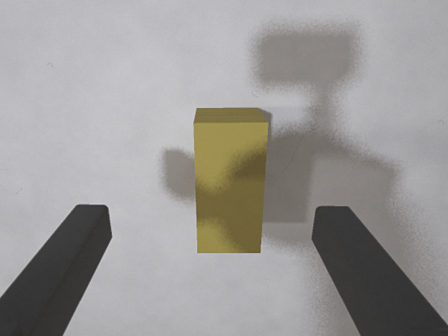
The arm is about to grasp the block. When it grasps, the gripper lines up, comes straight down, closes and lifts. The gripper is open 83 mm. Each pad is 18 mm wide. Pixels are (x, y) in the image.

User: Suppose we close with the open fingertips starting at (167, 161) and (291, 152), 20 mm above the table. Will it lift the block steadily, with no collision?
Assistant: Yes.
